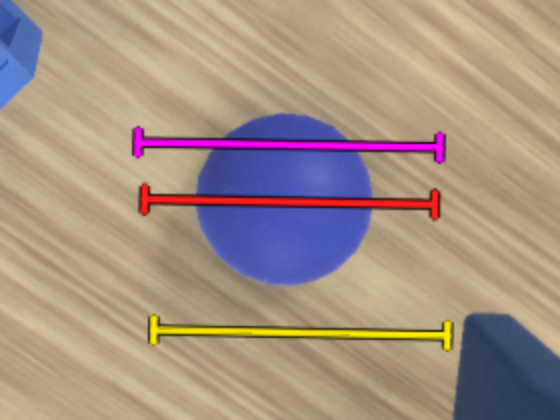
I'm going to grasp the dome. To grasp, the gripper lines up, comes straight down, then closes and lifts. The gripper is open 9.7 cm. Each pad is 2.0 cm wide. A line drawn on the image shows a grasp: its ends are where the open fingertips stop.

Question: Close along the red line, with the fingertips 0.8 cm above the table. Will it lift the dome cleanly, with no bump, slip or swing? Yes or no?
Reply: Yes
